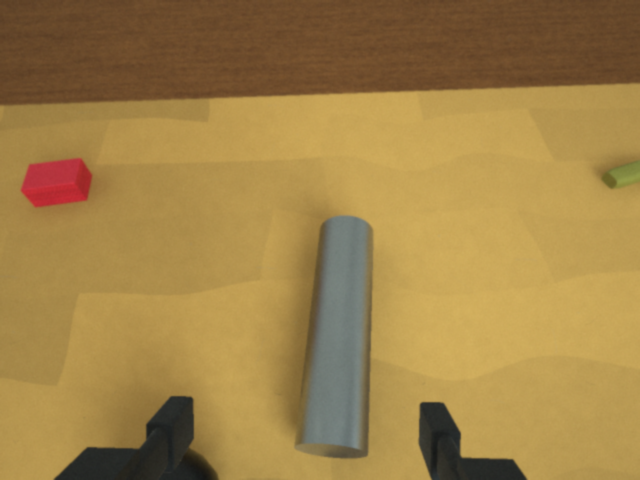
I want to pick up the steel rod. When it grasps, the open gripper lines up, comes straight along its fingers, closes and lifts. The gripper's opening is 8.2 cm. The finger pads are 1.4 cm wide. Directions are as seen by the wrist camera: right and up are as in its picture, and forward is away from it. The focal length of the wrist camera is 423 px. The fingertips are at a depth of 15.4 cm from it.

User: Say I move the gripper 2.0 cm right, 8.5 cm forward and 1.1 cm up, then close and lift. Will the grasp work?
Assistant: Yes.

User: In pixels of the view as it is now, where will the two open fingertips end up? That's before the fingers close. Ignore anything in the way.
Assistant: [273, 335] and [418, 338]

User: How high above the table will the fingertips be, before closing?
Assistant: 1.0 cm

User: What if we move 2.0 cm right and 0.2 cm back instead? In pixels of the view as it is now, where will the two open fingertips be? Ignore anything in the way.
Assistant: [248, 421] and [477, 426]

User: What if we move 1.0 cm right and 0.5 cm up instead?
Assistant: [220, 403] and [445, 409]
